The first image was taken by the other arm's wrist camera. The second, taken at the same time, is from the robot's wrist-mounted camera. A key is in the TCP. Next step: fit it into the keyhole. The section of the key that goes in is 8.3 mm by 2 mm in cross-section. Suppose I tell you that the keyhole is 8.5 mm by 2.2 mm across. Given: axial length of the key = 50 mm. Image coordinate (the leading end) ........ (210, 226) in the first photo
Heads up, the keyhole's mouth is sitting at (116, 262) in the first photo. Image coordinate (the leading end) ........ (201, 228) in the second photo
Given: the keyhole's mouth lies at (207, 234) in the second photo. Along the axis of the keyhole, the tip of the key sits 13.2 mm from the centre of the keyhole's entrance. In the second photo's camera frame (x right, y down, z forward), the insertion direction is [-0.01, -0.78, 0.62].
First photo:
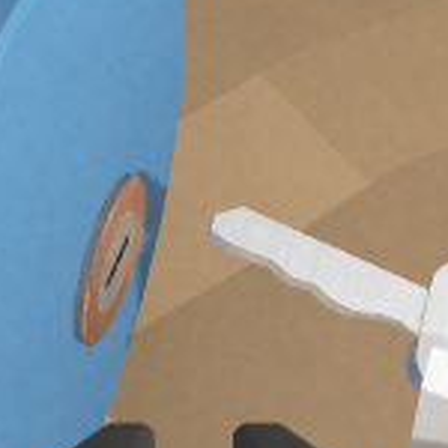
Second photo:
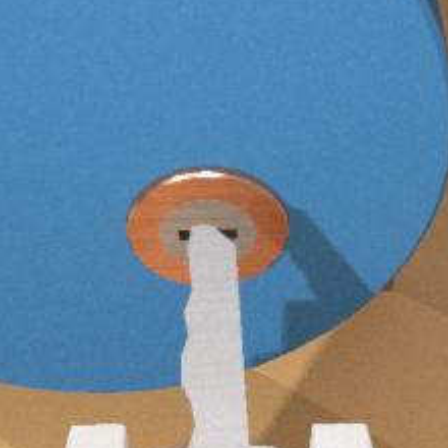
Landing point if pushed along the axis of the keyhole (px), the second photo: (202, 159)
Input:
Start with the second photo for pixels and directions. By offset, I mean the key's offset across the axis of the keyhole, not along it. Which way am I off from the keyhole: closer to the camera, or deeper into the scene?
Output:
Closer to the camera.
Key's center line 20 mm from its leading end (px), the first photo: (352, 288)
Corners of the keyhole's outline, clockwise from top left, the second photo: (178, 229), (236, 228), (237, 239), (179, 240)
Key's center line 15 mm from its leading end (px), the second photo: (207, 337)
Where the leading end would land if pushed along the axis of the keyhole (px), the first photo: (113, 198)
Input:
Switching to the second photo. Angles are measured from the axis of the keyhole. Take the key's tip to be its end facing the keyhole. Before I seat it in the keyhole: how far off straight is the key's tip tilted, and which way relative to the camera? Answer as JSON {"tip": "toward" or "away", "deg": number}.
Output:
{"tip": "toward", "deg": 19}
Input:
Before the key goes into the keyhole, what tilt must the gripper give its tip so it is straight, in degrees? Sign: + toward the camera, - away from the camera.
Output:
-19°
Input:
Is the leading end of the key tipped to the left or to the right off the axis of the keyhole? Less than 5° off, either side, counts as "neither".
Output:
neither
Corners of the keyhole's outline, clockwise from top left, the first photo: (127, 233), (127, 242), (106, 291), (105, 282)
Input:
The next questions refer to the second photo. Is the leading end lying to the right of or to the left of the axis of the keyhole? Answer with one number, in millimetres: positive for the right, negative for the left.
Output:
-1
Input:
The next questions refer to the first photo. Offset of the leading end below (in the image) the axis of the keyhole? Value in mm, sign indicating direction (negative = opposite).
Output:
-8
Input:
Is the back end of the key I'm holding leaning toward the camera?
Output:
No.
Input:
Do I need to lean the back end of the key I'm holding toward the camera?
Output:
Yes.
